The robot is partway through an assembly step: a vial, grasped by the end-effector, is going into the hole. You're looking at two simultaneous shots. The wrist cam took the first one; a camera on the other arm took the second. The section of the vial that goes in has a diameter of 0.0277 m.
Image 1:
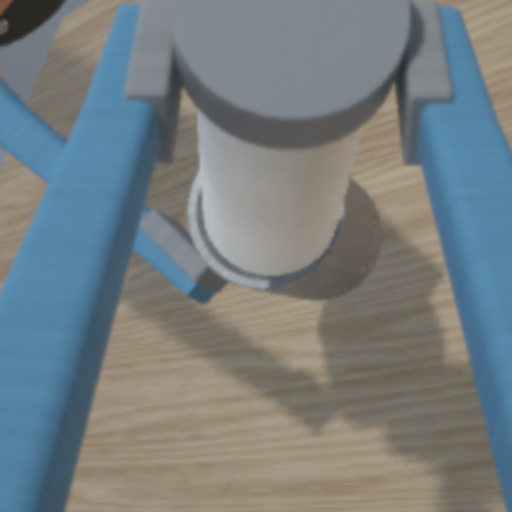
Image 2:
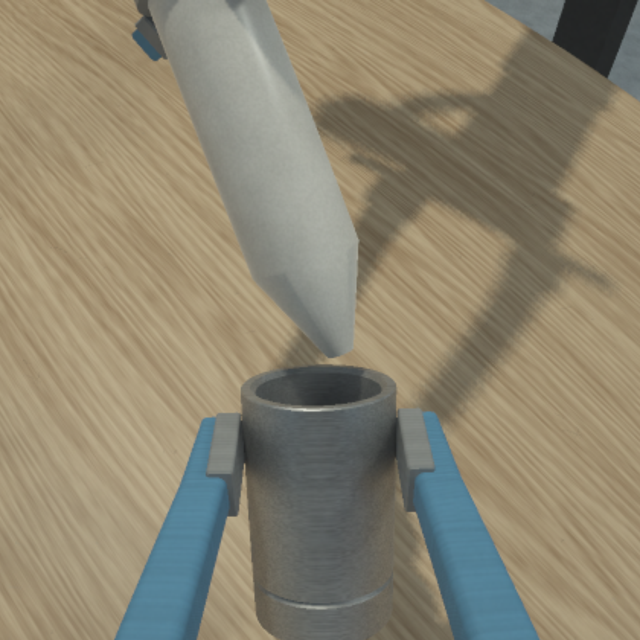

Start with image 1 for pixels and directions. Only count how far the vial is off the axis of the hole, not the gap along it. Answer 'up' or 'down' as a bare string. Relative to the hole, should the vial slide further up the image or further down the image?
up
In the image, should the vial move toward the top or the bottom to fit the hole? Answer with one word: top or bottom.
top
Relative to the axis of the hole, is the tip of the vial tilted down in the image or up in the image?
Down
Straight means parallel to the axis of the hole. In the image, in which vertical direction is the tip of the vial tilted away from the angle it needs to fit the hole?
Down
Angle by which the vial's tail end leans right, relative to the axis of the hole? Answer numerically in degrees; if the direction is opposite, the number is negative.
14.6
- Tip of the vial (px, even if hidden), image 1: [267, 246]
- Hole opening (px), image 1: [264, 209]
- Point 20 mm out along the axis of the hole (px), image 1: [242, 198]
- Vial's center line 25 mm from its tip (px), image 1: [270, 210]
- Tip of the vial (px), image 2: [340, 352]
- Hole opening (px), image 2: [318, 384]
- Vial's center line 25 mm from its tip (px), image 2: [305, 259]
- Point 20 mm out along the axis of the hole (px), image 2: [316, 302]
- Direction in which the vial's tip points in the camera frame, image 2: [0.35, 0.91, 0.22]
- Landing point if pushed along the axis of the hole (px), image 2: [340, 375]
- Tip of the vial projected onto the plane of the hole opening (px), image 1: [272, 248]
